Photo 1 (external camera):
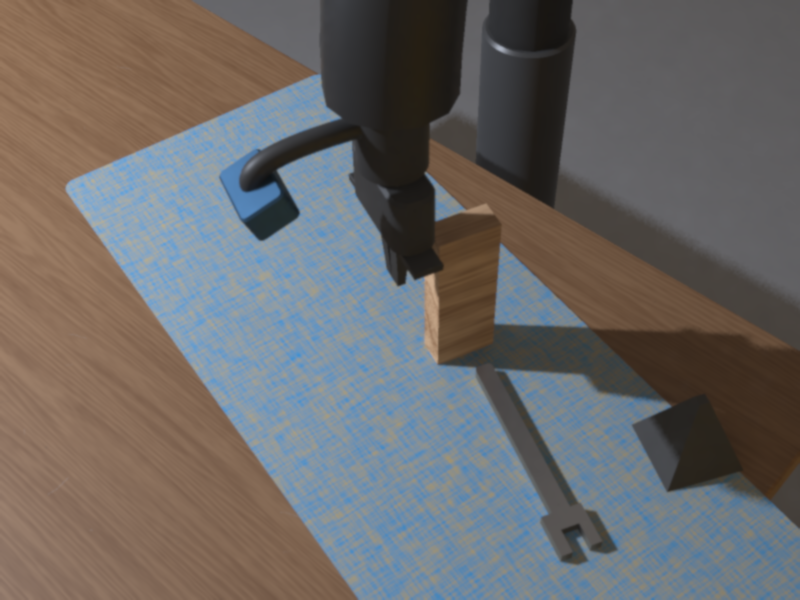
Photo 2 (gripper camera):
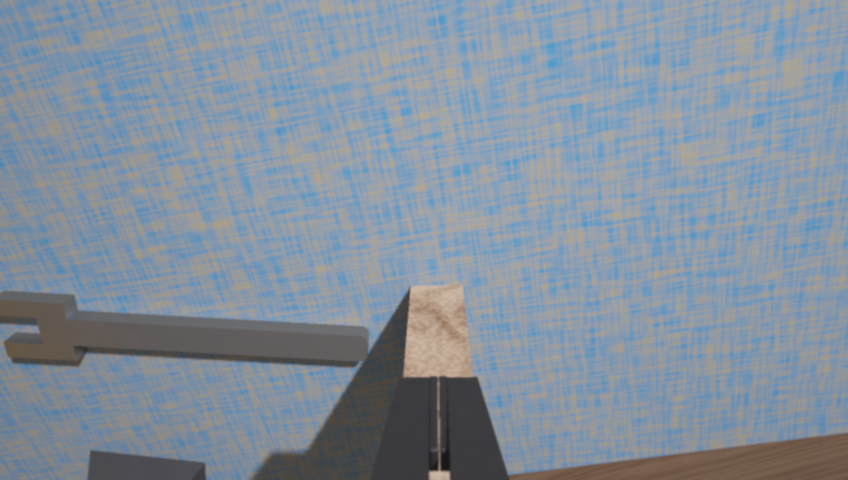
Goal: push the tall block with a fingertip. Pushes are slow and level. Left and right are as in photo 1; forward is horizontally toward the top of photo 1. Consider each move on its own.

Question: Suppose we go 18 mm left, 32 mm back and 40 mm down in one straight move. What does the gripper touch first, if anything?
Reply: Nothing

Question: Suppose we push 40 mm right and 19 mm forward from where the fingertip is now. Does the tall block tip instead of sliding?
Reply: Yes
